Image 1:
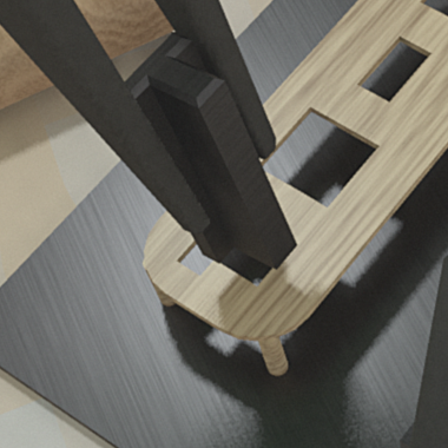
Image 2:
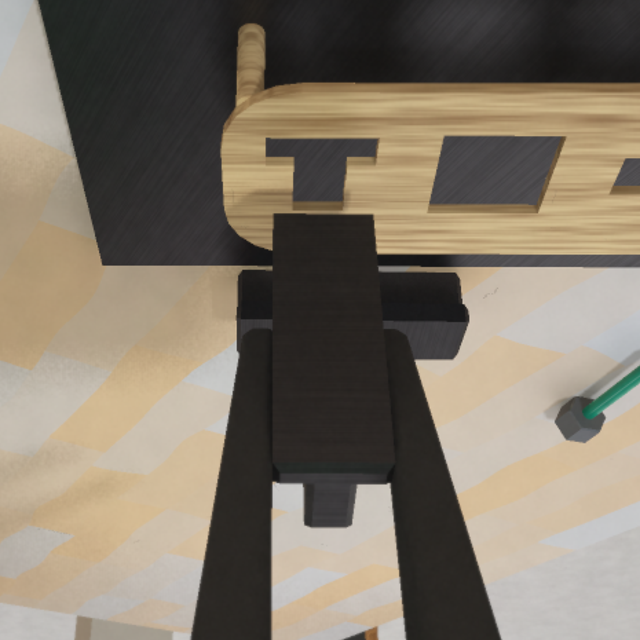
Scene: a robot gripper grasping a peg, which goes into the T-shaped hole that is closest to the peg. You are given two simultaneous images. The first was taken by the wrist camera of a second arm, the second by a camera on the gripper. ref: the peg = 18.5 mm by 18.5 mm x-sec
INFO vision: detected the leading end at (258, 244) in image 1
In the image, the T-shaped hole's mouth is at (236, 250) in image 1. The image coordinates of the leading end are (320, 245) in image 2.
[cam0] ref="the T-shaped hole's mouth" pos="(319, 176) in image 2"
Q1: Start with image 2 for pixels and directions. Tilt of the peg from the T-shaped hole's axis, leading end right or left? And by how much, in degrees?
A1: left, 1°
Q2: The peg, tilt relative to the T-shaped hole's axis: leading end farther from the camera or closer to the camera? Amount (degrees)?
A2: farther, 9°
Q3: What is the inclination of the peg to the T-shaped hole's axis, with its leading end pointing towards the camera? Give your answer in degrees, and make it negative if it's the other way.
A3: -9
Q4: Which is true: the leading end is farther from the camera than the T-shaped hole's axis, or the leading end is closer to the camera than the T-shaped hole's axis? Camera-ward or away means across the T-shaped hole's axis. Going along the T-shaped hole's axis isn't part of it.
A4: farther
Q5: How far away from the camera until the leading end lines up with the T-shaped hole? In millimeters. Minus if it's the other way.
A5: -8.5
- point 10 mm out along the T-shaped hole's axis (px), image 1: (229, 229)
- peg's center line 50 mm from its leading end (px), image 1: (187, 100)
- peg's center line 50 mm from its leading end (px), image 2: (329, 461)
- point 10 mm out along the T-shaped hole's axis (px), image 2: (320, 217)
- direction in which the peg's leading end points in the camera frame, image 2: [0.01, -0.79, 0.62]
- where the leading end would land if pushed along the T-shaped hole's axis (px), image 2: (319, 204)
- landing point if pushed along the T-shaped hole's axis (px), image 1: (265, 266)
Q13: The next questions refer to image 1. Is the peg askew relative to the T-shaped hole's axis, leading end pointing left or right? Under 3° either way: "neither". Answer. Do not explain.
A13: right
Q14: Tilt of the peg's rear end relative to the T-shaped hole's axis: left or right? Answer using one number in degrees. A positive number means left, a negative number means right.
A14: 5
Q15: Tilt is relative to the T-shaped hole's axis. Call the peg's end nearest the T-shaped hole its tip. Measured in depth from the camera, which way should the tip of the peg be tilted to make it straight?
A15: Away from the camera
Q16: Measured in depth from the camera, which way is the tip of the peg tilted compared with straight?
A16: Toward the camera
